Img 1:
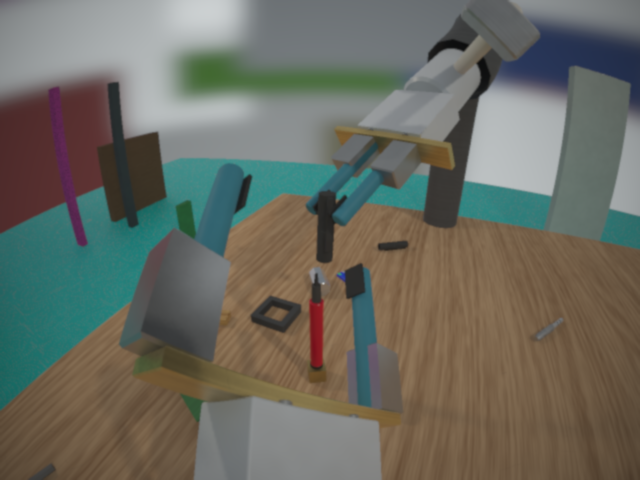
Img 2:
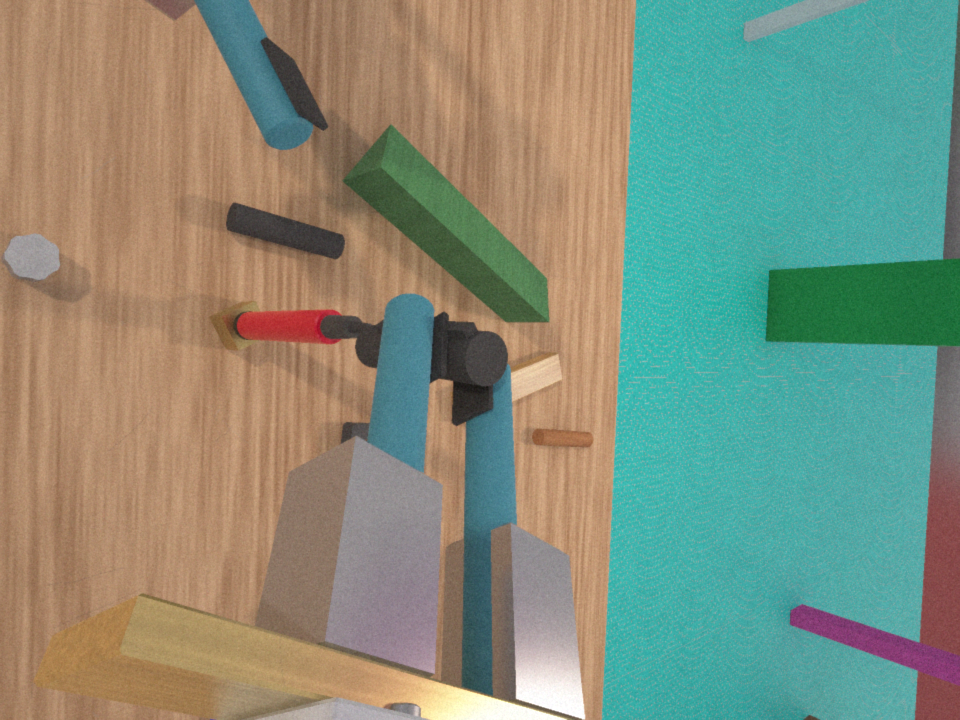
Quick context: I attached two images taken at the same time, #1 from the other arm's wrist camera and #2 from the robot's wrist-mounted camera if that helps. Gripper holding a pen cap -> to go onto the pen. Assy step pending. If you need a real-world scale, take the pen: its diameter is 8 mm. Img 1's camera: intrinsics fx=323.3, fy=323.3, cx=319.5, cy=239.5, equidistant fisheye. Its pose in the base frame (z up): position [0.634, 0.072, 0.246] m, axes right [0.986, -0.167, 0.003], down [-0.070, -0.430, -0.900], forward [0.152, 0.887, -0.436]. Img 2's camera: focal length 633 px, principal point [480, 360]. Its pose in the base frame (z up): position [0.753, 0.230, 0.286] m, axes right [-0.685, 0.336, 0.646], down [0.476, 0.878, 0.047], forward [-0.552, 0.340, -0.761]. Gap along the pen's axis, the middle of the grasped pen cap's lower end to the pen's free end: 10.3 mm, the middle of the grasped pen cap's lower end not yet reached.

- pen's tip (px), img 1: [316, 273]
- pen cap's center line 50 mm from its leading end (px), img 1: [327, 194]
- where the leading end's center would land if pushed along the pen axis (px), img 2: [356, 345]

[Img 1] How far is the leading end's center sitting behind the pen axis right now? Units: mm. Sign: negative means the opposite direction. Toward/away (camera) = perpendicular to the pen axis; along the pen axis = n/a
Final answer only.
+4

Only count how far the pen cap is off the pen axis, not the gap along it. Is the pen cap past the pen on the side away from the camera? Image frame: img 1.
Yes
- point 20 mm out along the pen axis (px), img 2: [406, 328]

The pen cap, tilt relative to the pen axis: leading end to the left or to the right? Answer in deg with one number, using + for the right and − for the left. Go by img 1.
-2

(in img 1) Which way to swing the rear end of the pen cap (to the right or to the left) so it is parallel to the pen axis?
left
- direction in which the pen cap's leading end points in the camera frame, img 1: [-0.04, 0.91, 0.42]
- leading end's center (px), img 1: [324, 259]
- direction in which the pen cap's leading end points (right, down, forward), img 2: [-0.63, -0.07, 0.78]
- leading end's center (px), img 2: [374, 346]
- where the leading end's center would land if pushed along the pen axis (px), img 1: [324, 271]
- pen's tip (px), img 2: [369, 327]
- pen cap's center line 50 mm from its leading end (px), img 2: [484, 358]
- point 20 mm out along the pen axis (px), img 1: [316, 250]

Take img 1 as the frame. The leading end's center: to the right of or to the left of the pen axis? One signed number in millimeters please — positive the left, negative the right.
-6

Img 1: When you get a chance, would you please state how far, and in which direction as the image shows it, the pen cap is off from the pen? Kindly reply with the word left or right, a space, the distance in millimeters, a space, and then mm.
right 6 mm
